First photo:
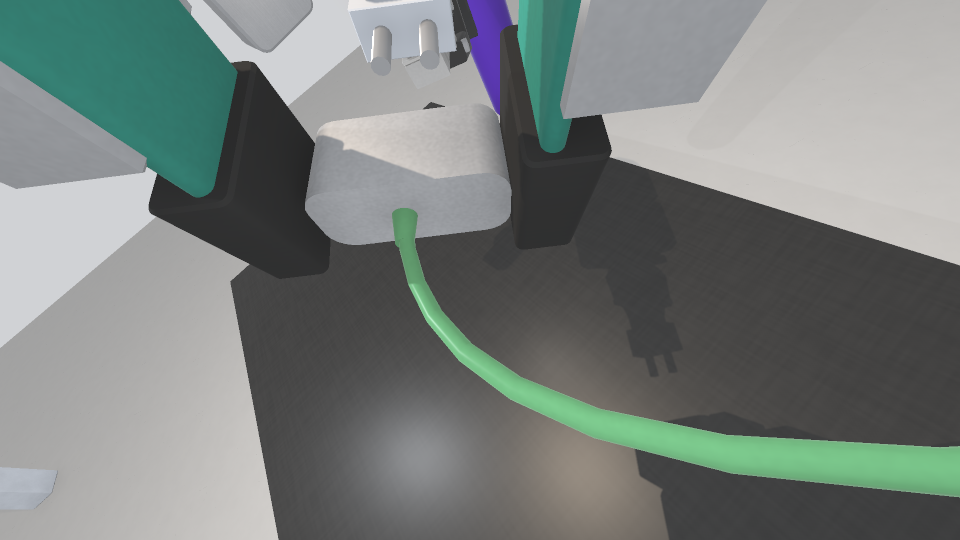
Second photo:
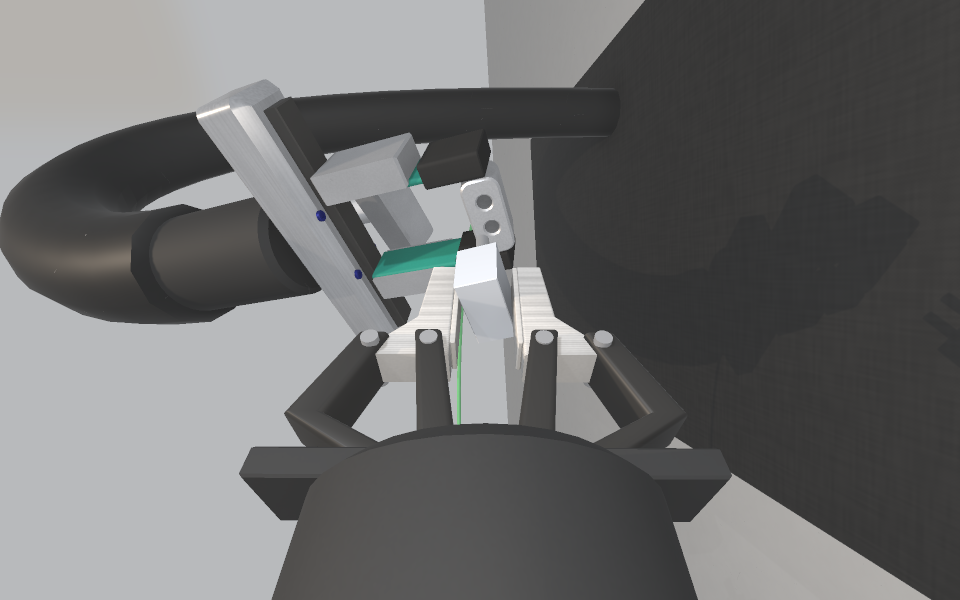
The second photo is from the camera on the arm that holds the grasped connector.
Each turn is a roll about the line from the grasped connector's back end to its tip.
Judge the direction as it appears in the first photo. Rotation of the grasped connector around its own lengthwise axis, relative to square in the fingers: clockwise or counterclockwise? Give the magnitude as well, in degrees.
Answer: 16 degrees clockwise
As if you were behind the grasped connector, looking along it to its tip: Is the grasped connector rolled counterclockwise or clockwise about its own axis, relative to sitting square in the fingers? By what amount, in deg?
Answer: 16 degrees counterclockwise
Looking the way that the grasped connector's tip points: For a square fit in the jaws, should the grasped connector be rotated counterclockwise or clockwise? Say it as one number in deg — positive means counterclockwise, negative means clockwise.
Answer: -16
